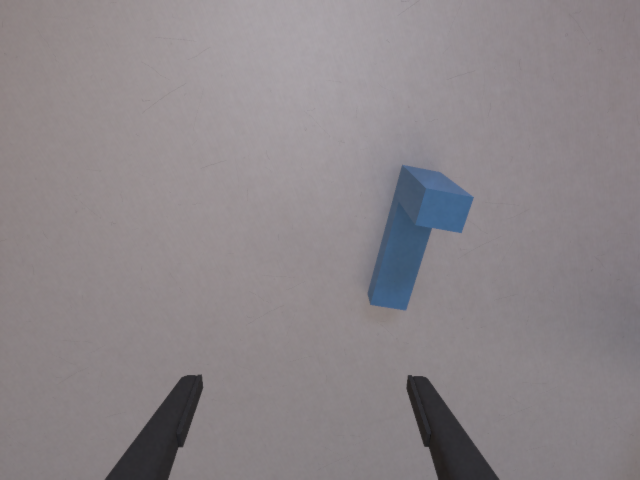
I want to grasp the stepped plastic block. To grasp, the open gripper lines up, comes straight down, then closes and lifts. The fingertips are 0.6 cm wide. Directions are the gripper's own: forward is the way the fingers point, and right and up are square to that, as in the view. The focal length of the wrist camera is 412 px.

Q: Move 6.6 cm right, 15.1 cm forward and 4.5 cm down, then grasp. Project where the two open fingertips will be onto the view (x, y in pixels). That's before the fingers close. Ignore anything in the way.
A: (344, 291) and (443, 291)

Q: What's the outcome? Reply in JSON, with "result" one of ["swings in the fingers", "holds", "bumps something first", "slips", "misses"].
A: {"result": "holds"}
